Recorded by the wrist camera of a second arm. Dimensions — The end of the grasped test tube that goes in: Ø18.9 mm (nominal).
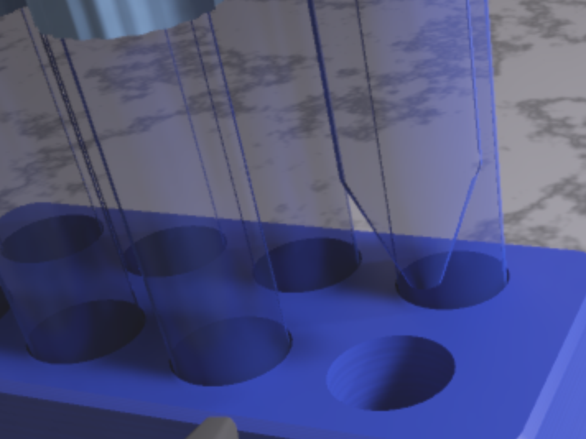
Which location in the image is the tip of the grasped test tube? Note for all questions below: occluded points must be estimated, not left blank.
(425, 280)

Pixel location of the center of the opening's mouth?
(391, 371)

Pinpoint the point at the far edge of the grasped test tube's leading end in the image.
(423, 272)

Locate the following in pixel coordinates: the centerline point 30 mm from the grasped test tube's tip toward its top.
(397, 66)

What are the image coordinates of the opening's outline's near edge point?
(395, 409)

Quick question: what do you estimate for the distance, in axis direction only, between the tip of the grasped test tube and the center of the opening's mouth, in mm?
15.3 mm

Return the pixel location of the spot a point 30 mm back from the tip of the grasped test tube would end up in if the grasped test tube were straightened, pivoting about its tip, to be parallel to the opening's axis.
(397, 66)

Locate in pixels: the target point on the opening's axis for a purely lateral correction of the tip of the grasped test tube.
(376, 284)

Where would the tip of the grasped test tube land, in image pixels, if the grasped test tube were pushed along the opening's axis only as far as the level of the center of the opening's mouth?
(436, 368)

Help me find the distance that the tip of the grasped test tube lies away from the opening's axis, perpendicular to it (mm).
7.0 mm
